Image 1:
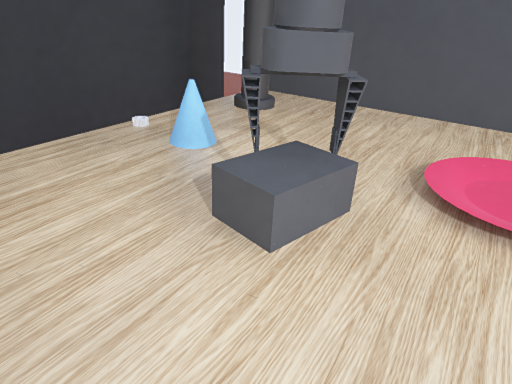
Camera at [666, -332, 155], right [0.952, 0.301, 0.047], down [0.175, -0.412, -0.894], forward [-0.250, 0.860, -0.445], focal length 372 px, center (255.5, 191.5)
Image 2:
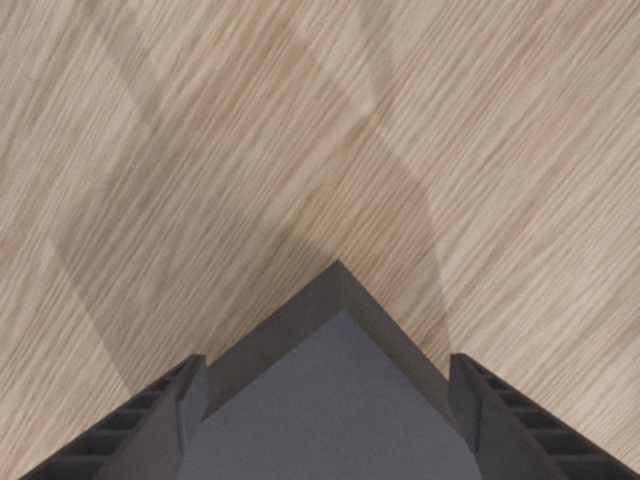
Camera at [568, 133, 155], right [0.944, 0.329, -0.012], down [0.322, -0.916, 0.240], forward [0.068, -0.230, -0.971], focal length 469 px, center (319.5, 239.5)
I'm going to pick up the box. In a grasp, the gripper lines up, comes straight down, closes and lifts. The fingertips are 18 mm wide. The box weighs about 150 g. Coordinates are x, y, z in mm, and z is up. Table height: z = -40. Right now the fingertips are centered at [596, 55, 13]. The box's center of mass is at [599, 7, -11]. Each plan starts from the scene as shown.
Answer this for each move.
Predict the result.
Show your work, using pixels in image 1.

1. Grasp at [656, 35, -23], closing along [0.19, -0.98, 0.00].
Open fingertips: [346, 216] and [339, 181]
Their height above the table: 17 mm
Way in: clear.
The fingers overlap it by 40 mm from their tips.
They meet a corner or a slope.
That's too steep for friction to hold.
Answer: It slips out as the fingers close.

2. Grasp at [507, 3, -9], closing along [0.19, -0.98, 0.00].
Open fingertips: [191, 190] and [209, 160]
Their height above the table: 31 mm
Way in: clear.
Between the pads: nothing. They close 10 mm to the side of it.
Answer: The fingers miss it, and close on air.
